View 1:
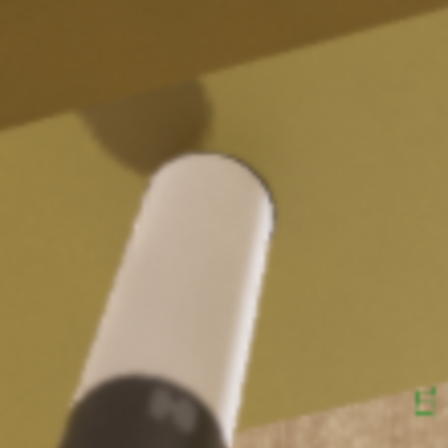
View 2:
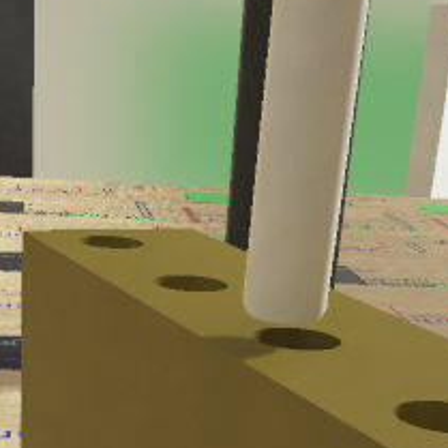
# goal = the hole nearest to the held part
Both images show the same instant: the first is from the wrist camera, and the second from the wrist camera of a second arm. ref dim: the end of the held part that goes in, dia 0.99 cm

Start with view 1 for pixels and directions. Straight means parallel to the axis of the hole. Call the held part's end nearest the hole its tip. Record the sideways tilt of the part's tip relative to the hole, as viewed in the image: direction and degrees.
Right, 5.1°
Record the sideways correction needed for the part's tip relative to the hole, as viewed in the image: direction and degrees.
Left, 5.1°
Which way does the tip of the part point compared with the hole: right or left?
Right
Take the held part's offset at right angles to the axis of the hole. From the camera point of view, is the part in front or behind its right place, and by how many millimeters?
In front, 1.9 mm
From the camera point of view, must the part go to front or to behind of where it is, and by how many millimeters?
To behind, 1.9 mm
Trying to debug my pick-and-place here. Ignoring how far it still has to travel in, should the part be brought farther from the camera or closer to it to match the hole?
Farther
